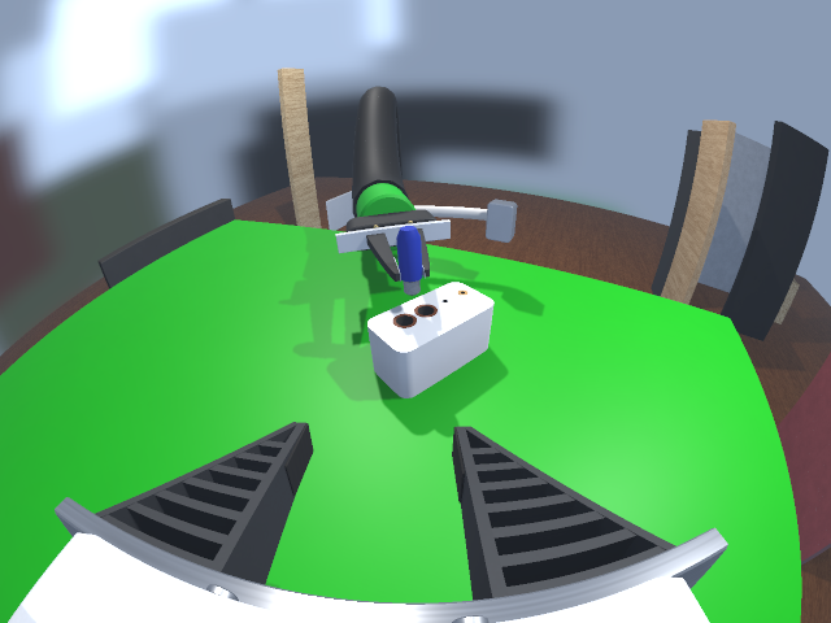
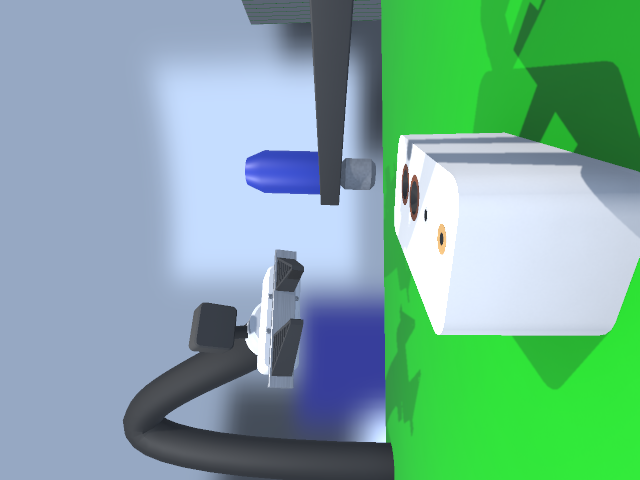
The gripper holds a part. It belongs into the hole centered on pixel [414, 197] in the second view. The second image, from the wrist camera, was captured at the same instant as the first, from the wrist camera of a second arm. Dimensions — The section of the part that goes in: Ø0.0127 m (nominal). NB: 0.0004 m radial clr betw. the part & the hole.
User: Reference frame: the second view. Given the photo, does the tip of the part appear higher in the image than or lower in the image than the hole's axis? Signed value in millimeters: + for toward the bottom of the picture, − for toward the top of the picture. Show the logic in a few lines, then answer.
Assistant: Tip at x=374, y=174, hole at x=414, y=197
Gap along the axis ≈ 15.4 mm
Pushed straight in, it lands at x=412, y=174
Its miss has a component of 23.9 px toward the top of the picture
Scale that way ≈ 2.5 px/mm
Offset = 23.9 / 2.5 = 9.6 mm
So: -9.6
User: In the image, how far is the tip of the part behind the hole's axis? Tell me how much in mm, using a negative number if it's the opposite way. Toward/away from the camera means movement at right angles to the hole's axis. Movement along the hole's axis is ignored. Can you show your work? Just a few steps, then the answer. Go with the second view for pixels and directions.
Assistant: The second view: tip at x=374, y=174, hole at x=414, y=197
The first view: tip at x=412, y=292, hole at x=425, y=310
Let g be the gap along the axis, d the offset away from the second view's camera, and s the offset downward in the second view
s ≈ -9.6 mm
In the second view it looks 15.9 mm out along the axis: 0.98 g + 0.2 d + 0.01 s = 15.9
In the first view it looks 13.9 mm out along the axis: 0.82 g - 0.46 d - 0.33 s = 13.9
Solving: g = 15.5 mm, d = 4.2 mm
So: 4.2
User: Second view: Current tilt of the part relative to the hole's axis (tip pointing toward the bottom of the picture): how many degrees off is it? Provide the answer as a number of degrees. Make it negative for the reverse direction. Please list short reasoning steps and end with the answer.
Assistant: Tip at x=374, y=174
50 mm back along its center line: x=253, y=171
If it were straight, that would be at x=254, y=176
The difference has a component of 5.2 px toward the top of the picture
At about 2.45 px/mm, that's 5.2 / 2.45 = 2.1 mm
Its tail end leans asin(2.1 / 50) = 2° that way, so its tip points toward the bottom of the picture
So: 2
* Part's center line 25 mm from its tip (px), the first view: x=410, y=263
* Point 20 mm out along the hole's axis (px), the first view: x=425, y=288
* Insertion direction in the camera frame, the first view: [0.03, 0.82, 0.57]
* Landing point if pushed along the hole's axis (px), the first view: x=413, y=309
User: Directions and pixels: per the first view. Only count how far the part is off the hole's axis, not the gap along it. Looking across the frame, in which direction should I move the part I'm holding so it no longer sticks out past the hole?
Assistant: To the right.
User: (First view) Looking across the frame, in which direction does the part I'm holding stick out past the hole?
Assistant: To the left.
